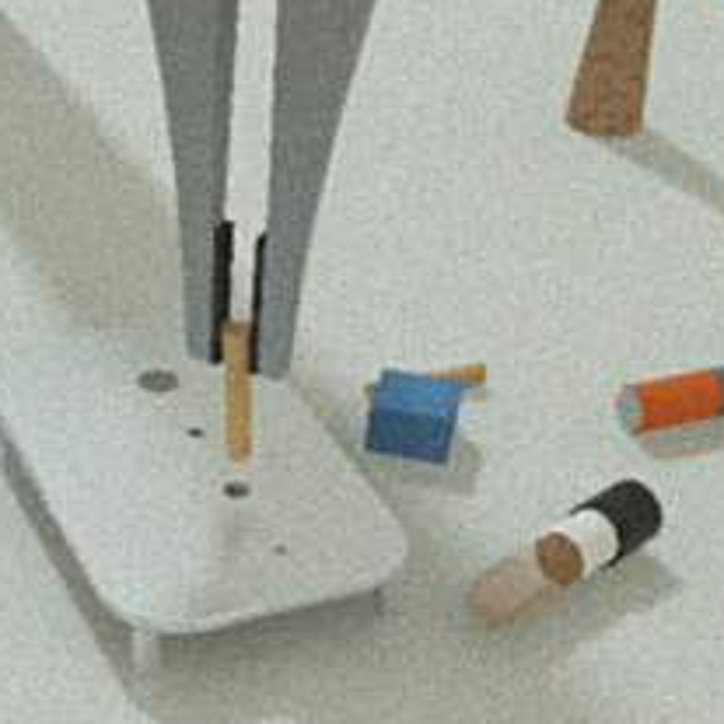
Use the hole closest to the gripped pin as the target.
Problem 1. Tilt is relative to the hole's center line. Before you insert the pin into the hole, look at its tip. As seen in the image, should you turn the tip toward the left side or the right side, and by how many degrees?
The left side, 3 degrees
